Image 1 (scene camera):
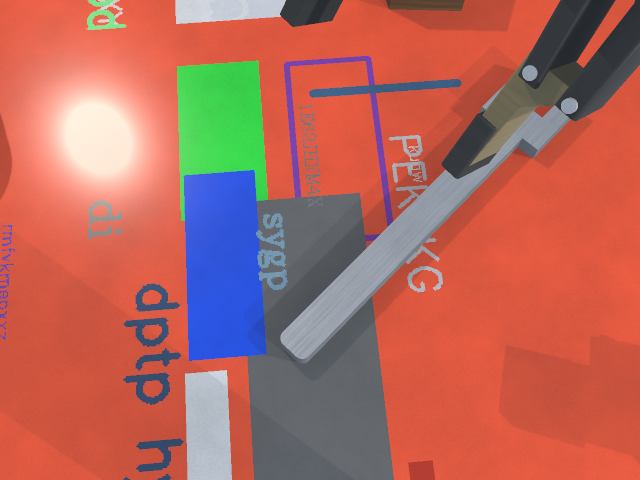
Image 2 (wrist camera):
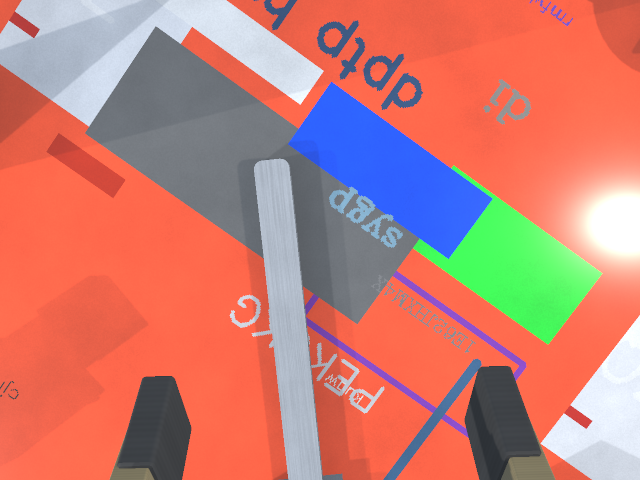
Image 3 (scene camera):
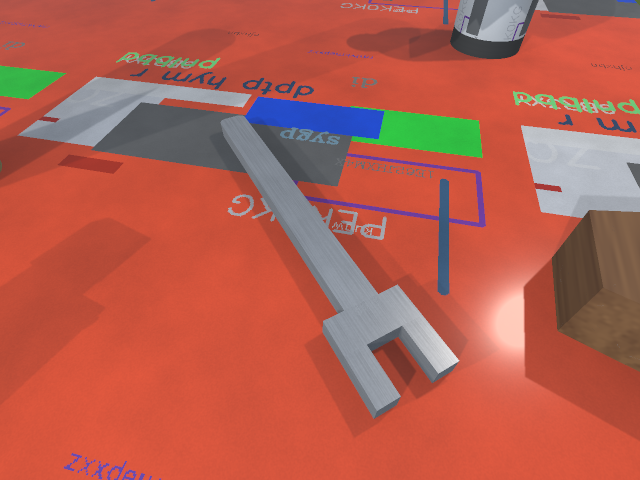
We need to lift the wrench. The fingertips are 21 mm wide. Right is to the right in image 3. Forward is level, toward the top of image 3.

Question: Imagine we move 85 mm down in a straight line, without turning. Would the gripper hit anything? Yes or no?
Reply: No
